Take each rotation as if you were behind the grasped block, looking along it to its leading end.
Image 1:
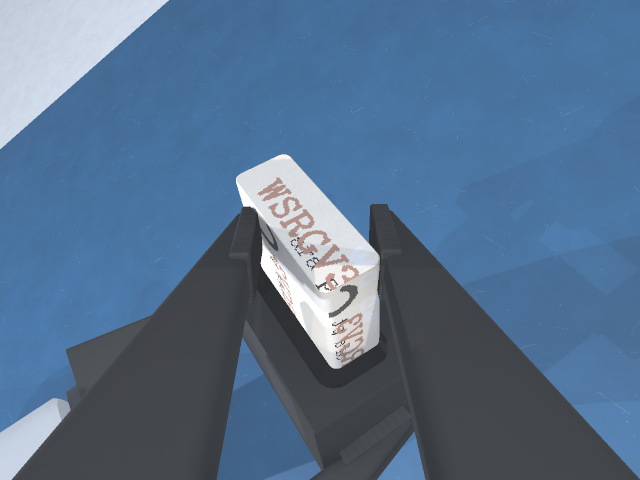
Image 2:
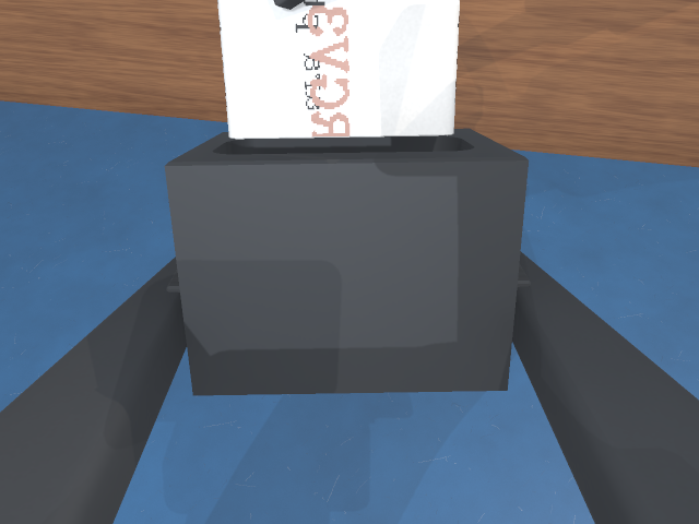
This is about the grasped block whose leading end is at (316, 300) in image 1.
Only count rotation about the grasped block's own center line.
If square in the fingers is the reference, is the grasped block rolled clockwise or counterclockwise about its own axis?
counterclockwise
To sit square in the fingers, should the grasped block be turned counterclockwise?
no
